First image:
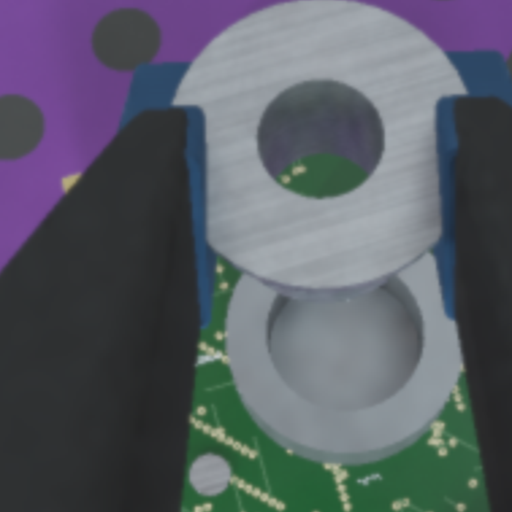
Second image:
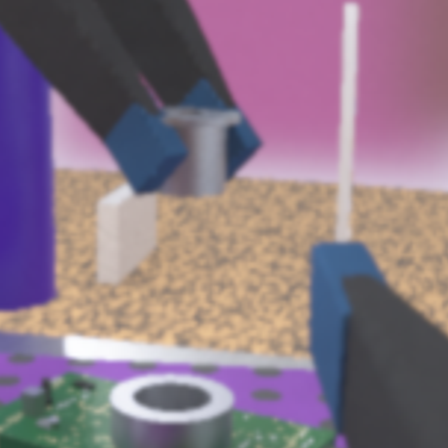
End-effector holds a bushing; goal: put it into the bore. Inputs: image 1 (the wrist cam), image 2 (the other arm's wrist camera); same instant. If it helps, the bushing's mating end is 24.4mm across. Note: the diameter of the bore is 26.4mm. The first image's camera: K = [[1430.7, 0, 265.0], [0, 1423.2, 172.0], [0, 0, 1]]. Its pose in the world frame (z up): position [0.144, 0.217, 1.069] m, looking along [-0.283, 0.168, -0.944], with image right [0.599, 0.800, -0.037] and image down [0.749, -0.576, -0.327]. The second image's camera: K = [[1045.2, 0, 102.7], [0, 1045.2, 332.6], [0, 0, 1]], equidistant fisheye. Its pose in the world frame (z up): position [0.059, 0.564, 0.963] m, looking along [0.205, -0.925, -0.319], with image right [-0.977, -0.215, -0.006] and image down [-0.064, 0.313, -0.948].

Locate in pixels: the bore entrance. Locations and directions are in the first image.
(345, 332)
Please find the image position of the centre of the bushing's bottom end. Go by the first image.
(323, 206)
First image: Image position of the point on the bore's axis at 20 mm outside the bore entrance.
(347, 303)
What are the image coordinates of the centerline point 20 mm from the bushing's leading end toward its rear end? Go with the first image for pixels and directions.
(321, 150)
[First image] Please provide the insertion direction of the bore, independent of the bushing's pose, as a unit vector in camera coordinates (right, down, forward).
[0.04, 0.33, 0.94]
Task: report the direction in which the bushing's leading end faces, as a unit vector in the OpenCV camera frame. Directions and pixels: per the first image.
[0.05, 0.33, 0.94]
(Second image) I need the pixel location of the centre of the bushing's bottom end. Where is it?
(185, 189)
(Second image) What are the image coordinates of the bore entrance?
(172, 396)
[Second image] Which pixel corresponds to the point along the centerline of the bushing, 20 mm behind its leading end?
(186, 125)
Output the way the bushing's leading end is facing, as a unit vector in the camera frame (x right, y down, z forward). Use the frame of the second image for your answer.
[0.00, 0.95, 0.31]
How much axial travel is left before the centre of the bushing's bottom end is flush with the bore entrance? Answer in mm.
68 mm
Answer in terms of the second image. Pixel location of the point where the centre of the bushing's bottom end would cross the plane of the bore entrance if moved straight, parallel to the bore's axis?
(181, 394)
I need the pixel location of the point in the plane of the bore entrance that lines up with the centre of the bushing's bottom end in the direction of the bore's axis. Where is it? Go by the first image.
(322, 329)
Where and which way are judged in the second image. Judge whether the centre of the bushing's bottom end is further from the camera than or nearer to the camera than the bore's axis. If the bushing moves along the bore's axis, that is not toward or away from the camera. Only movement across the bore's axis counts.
Further
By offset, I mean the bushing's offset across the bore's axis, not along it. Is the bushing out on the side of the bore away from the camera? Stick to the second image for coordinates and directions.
Yes
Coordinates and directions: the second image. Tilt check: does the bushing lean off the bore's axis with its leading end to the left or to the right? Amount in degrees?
0°
